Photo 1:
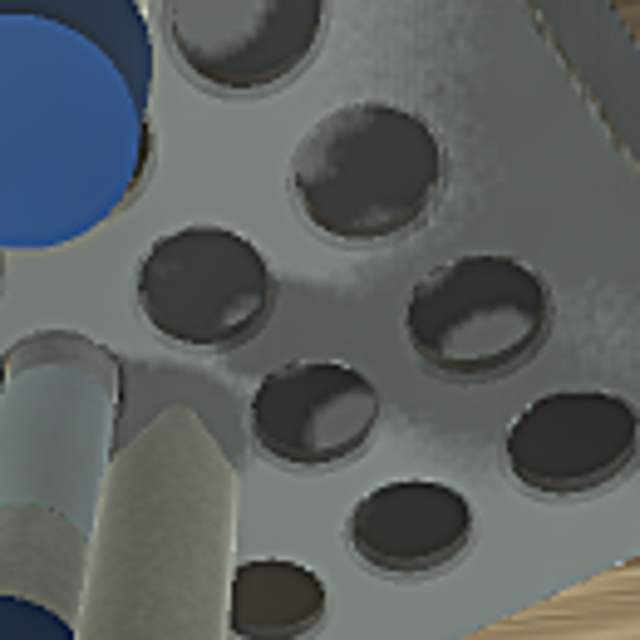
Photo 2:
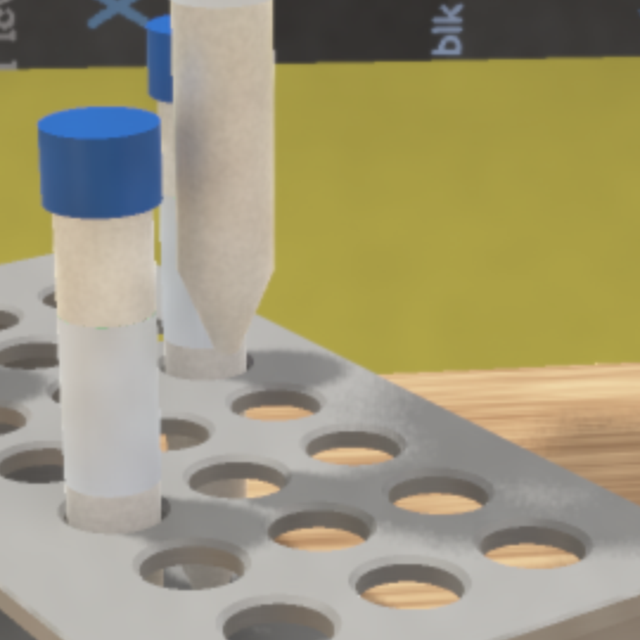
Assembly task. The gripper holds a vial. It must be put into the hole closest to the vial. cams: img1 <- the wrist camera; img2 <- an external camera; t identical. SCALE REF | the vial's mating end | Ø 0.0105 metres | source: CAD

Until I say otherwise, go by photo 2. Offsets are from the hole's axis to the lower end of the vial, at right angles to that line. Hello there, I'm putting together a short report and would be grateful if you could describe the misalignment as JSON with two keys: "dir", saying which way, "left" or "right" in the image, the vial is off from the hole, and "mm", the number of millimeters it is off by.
{"dir": "left", "mm": 1}
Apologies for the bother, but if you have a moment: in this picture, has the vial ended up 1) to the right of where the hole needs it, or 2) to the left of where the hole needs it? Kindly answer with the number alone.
2
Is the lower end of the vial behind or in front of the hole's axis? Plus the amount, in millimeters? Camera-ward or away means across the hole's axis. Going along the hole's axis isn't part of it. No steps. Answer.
2 mm in front
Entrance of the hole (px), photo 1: [202, 292]
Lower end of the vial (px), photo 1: [179, 418]
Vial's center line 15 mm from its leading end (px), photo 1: [163, 539]
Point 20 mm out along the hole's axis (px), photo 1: [185, 433]
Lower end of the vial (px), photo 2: [226, 350]
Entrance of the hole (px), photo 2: [237, 475]
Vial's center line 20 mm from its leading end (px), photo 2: [224, 174]
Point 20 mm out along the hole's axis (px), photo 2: [234, 309]
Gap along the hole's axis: 16 mm
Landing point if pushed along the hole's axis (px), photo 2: [228, 481]
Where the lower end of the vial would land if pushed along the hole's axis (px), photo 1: [193, 309]
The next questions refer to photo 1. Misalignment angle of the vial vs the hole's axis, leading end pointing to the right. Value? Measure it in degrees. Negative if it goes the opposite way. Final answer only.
0
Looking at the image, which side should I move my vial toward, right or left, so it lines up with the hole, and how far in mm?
Right, 1 mm
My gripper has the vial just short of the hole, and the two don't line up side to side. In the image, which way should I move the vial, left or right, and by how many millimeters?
Right, 1 mm
